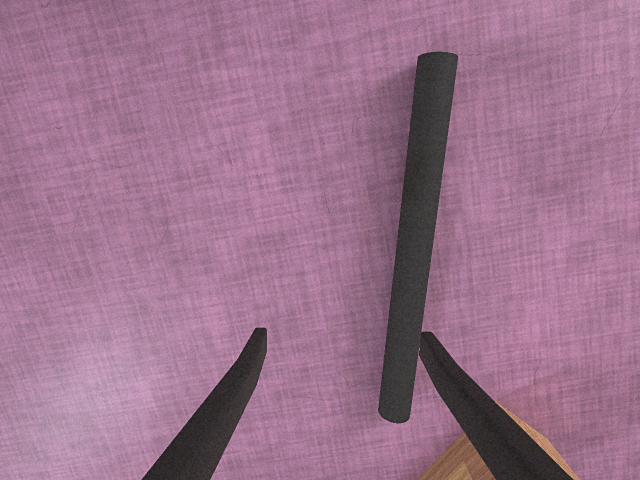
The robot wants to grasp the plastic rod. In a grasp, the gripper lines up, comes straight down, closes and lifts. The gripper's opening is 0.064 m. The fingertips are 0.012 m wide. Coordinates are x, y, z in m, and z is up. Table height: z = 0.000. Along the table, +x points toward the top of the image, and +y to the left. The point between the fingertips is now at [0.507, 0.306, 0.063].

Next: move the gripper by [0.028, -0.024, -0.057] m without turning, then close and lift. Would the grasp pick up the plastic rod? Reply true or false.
true

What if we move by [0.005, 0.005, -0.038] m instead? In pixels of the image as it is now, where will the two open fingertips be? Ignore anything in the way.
[268, 296] and [391, 299]

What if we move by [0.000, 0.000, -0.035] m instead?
[277, 307] and [401, 310]

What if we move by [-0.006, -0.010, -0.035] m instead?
[297, 317] and [421, 320]

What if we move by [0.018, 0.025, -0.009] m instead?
[212, 293] and [360, 296]

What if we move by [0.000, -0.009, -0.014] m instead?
[291, 325] and [431, 329]

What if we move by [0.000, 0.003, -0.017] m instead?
[265, 322] and [402, 326]

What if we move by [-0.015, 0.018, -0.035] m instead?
[244, 334] and [366, 337]

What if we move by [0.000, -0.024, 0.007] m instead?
[325, 349] and [485, 353]
